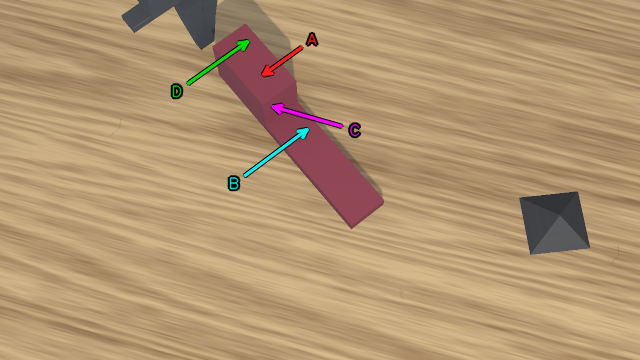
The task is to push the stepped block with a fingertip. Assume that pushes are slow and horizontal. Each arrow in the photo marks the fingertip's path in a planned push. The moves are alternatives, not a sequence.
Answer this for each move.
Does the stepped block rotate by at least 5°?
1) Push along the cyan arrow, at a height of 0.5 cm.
Yes.
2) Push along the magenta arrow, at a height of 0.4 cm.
Yes.
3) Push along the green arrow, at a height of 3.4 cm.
Yes.
